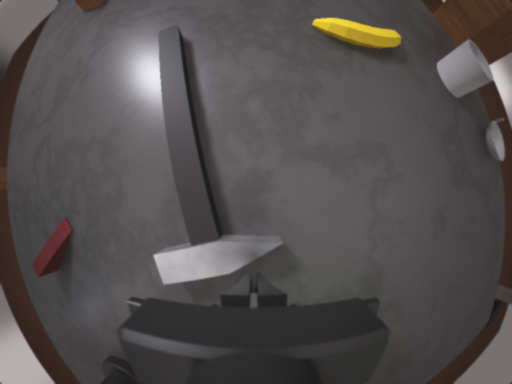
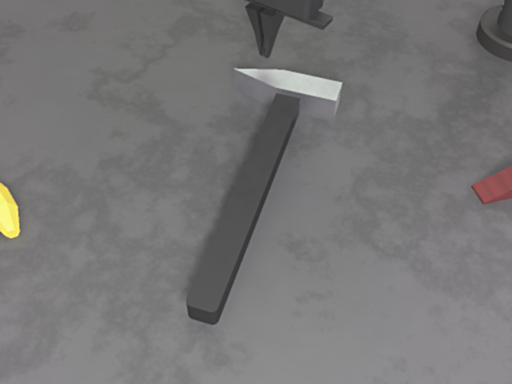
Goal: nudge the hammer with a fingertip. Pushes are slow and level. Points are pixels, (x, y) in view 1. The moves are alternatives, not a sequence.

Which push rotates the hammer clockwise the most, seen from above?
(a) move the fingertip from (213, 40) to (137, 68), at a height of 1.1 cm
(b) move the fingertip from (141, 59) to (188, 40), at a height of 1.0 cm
(b)

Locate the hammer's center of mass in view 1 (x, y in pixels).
(202, 237)

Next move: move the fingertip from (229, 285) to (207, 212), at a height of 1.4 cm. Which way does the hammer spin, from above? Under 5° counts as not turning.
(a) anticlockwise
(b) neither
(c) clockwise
a

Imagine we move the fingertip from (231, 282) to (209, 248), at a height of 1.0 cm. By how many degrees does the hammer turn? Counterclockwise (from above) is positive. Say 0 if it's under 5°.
0

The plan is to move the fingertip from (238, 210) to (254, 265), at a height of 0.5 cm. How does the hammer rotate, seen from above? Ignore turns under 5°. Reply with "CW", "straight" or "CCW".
CW

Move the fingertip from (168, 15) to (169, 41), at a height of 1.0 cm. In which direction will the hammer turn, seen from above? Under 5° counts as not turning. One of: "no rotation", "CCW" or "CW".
no rotation
